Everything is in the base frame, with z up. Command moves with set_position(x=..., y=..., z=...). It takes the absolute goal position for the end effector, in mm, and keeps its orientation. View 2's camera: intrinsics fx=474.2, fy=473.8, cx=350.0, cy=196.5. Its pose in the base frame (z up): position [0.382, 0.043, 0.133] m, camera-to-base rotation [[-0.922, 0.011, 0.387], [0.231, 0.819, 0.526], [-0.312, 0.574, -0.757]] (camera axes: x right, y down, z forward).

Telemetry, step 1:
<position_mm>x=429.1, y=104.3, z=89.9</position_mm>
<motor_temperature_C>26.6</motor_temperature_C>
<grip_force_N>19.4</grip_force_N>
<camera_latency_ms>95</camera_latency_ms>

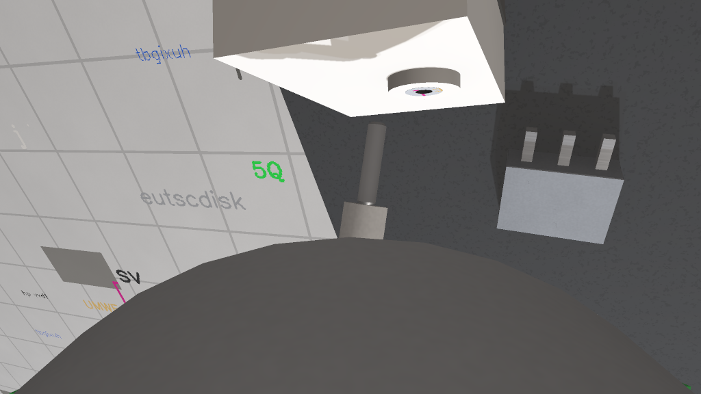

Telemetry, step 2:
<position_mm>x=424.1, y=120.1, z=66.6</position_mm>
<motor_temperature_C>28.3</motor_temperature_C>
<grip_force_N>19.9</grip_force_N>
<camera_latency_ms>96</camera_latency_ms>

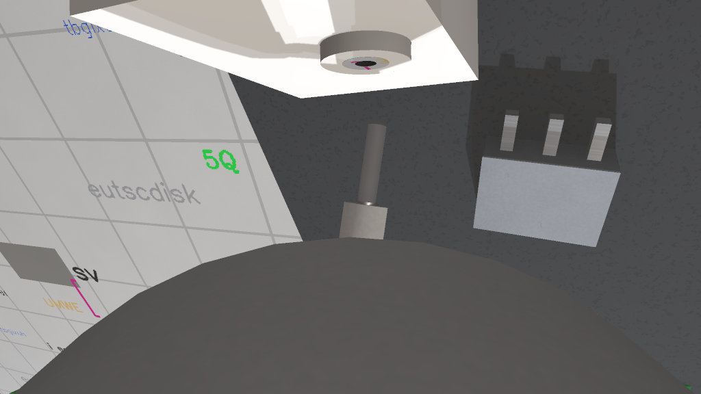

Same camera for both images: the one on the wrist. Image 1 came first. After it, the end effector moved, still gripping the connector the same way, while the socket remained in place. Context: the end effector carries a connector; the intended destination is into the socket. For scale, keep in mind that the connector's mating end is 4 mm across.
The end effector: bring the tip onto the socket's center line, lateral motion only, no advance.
set_position(x=423.3, y=115.2, z=73.9)

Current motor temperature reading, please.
28.3 C
